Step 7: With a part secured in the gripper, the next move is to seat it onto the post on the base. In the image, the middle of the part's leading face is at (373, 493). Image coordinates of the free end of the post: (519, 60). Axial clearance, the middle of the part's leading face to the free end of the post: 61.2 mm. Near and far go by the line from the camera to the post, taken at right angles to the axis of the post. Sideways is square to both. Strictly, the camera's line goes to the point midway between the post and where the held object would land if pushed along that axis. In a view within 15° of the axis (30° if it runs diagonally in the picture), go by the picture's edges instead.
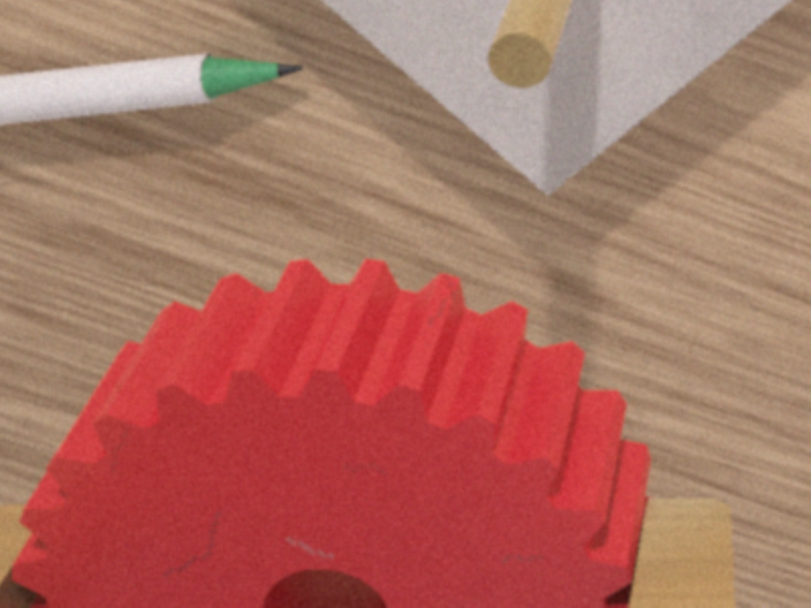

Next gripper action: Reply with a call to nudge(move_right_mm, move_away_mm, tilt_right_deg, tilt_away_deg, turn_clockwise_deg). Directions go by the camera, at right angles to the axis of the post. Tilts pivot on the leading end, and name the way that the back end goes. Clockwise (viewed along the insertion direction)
nudge(-0.6, 0.4, 1, 0, 0)
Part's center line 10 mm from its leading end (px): (331, 606)
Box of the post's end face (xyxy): [487, 33, 551, 88]
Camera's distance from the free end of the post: 17.9 cm
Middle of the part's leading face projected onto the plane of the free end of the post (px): (525, 59)
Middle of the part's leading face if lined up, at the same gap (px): (363, 494)
